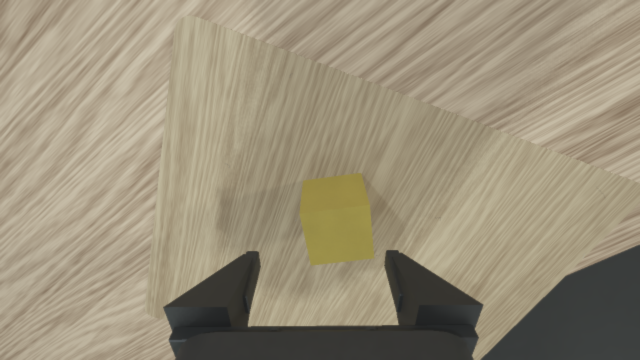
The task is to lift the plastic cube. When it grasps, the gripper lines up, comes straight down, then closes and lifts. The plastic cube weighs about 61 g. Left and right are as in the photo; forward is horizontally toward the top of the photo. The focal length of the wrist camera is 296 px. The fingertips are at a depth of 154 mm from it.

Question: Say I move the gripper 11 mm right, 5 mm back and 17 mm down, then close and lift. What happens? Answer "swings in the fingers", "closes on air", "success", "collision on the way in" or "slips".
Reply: closes on air

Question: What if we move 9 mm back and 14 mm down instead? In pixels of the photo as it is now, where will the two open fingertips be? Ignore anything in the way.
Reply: (265, 254) and (378, 253)

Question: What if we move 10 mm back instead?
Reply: (261, 272) and (382, 271)

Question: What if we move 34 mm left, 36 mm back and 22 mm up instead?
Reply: (192, 342) and (318, 341)

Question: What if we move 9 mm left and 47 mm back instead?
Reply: (251, 318) and (360, 318)

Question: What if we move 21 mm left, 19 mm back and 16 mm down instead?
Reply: (233, 264) and (341, 263)

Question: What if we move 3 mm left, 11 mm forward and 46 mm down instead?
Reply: (265, 195) and (367, 194)

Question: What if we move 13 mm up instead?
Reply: (255, 277) and (389, 276)

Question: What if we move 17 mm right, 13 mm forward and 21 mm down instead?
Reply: (295, 215) and (410, 214)
